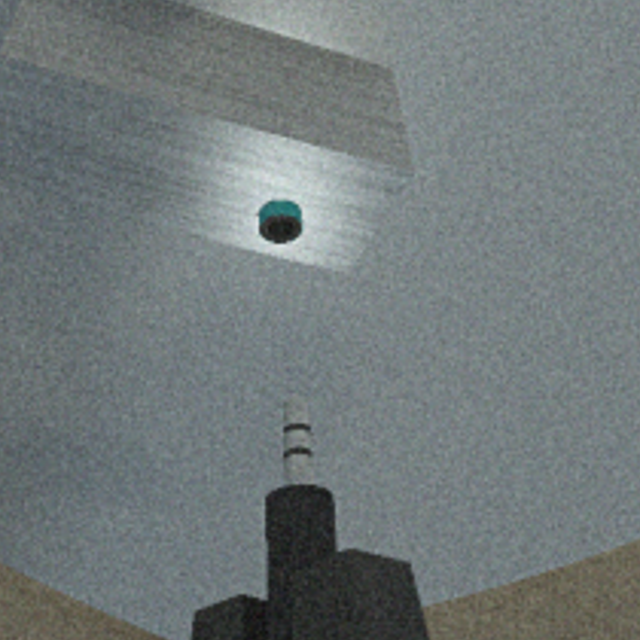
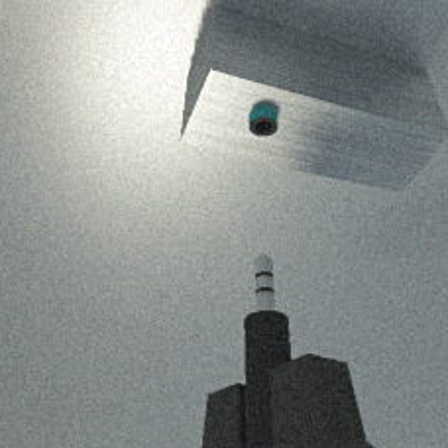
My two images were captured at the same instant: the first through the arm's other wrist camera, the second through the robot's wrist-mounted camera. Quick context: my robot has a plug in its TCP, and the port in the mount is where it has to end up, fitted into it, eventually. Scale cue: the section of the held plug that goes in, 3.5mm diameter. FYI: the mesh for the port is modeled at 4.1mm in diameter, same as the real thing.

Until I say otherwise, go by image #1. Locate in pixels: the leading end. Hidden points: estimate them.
[296, 401]
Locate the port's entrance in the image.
[280, 228]
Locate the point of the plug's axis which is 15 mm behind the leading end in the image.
[300, 505]
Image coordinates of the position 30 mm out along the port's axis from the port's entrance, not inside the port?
[286, 389]
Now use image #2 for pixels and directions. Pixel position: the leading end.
[263, 258]
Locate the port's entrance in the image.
[263, 126]
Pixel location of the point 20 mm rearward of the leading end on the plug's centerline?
[267, 348]
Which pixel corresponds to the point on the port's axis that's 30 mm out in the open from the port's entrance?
[268, 232]
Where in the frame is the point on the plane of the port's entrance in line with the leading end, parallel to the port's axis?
[258, 136]
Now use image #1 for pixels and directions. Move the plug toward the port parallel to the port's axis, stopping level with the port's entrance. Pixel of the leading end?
[287, 214]
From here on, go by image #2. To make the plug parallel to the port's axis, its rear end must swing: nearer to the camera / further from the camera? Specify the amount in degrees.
1° further
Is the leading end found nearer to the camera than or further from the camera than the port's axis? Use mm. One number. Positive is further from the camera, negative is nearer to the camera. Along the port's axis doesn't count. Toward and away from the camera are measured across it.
3.2
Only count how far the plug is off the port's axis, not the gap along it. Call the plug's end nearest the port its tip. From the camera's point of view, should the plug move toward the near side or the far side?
Toward the near side.
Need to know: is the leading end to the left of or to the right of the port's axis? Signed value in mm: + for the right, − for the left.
-1.2
